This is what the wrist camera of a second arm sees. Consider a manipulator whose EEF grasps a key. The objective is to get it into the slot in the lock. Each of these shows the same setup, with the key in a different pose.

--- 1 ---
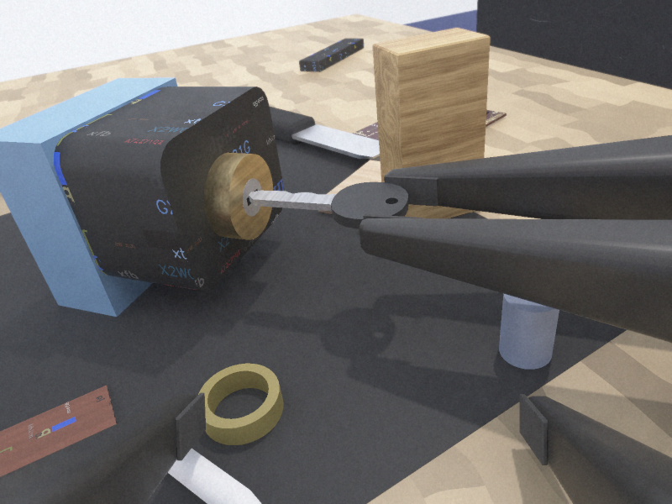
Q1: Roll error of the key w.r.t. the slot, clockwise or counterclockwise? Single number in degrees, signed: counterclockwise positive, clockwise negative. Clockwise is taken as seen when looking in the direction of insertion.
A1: 1
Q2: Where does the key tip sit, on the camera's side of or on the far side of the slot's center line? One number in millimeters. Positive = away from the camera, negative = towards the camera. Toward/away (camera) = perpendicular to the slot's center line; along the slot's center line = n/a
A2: -4.0
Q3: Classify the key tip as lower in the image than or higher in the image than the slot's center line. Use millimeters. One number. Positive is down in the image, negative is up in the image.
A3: -0.2
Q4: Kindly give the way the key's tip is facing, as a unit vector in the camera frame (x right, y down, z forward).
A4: [-0.94, -0.09, 0.32]

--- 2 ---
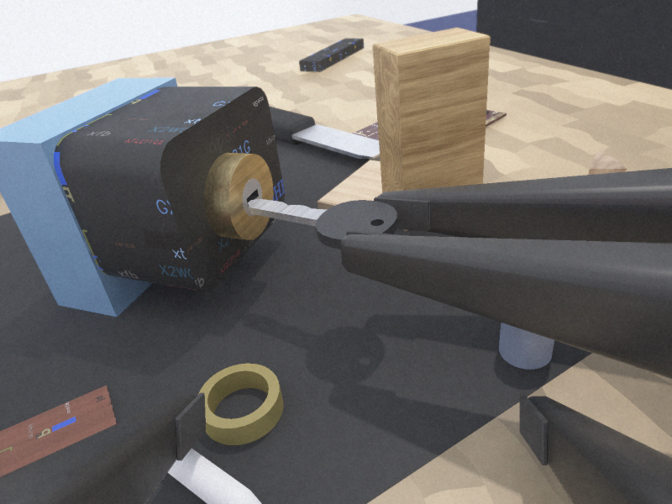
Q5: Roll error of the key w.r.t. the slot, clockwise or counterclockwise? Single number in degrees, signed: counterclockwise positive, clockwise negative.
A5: 0
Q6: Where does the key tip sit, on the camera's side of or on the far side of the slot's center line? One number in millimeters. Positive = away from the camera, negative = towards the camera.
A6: -3.7
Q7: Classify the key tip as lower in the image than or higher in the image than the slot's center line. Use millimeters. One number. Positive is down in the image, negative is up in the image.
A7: 2.5
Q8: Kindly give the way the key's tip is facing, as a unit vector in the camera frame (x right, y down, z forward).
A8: [-0.84, -0.18, 0.51]

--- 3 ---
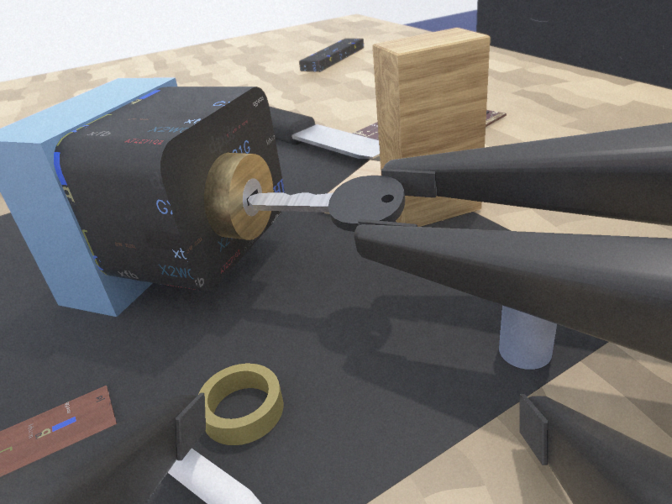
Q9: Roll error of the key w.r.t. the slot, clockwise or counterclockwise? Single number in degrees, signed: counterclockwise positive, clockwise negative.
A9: 12
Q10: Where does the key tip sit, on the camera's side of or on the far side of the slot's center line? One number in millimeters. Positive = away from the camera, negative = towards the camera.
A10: -2.1
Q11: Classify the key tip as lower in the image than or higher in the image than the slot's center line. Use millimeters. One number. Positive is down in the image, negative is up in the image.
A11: 1.2
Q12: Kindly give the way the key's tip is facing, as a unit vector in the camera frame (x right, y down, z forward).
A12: [-0.93, -0.05, 0.35]

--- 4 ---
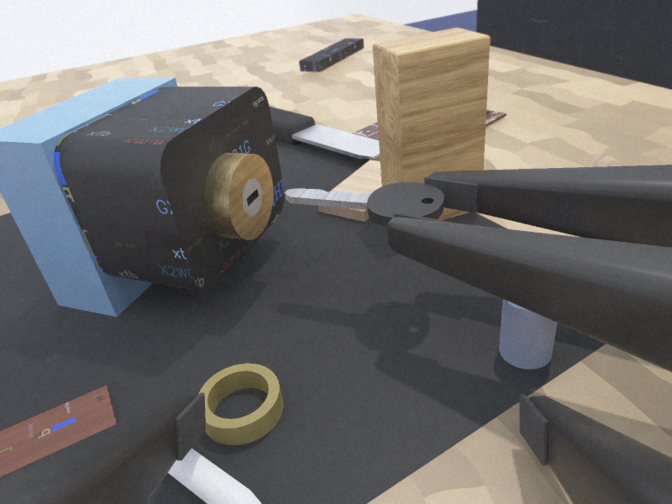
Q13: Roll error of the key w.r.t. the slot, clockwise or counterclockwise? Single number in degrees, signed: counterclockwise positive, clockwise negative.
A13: 0
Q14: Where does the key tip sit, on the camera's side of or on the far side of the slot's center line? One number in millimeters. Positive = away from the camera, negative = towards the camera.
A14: 3.1
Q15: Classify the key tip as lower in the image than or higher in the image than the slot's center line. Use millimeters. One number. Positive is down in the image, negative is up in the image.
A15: -2.0
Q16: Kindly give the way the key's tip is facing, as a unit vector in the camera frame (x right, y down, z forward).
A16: [-0.93, -0.11, 0.36]

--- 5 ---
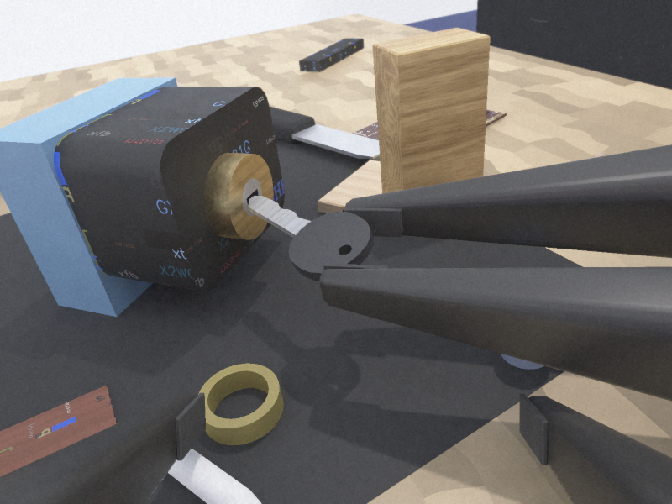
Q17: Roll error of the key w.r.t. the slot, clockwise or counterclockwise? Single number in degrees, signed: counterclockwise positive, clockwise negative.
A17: 16
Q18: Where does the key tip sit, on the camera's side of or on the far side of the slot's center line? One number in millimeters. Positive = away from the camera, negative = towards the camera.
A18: -2.4
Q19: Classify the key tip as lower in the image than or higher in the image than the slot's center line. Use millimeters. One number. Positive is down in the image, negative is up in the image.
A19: 1.0
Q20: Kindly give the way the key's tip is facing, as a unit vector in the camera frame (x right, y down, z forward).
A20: [-0.64, -0.37, 0.67]

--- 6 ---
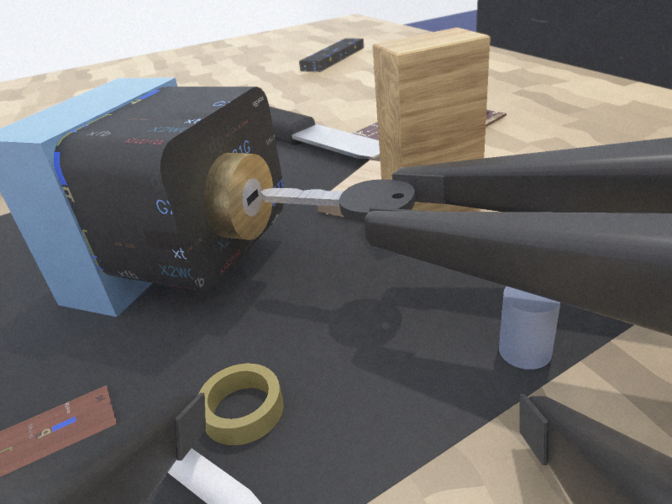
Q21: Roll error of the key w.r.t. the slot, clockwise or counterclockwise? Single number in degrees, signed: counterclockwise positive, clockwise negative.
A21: -1
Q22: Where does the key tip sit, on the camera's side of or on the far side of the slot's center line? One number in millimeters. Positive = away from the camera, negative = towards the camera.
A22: 3.2
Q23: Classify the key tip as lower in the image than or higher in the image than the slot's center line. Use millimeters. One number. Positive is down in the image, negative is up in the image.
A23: -1.5
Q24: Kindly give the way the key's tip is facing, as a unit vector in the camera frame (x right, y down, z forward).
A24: [-0.92, -0.09, 0.37]

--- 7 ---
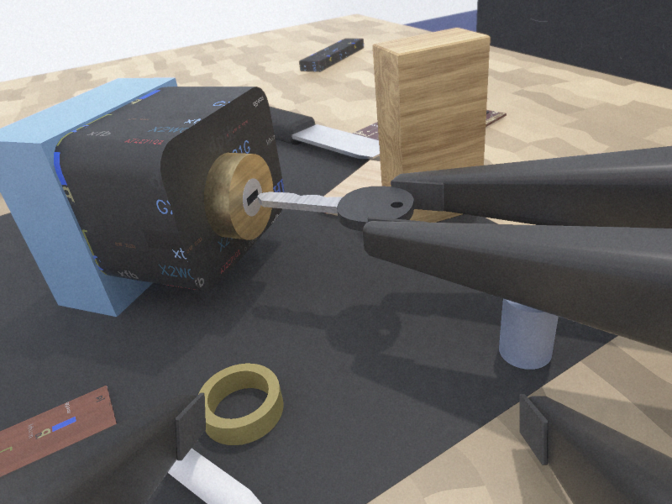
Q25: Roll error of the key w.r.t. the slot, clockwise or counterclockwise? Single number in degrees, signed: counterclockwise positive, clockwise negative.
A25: 0
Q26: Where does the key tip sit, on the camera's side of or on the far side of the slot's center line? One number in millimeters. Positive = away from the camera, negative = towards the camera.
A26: 0.0
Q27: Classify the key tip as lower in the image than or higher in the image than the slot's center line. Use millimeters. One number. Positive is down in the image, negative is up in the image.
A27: 0.0
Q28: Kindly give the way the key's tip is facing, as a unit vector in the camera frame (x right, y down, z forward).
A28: [-0.93, -0.11, 0.36]

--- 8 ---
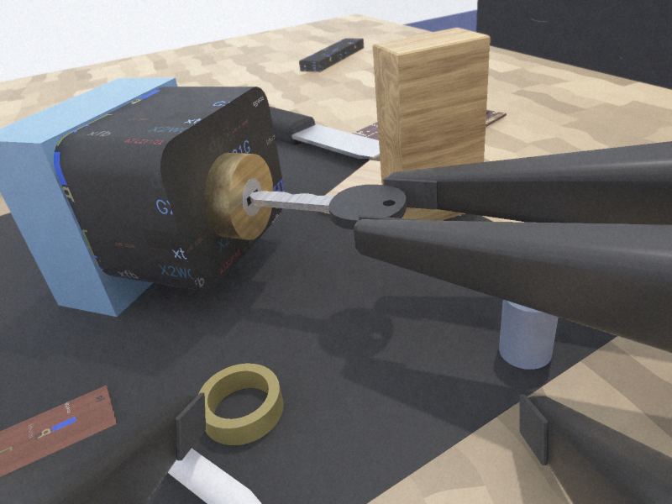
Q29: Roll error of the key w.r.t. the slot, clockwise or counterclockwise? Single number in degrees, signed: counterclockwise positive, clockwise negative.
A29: 0
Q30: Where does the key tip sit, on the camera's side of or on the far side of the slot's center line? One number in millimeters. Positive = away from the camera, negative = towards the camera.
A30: -2.0
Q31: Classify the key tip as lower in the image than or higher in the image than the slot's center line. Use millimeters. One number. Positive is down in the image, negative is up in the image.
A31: -0.1
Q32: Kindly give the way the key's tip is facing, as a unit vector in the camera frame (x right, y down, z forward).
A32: [-0.93, -0.11, 0.36]
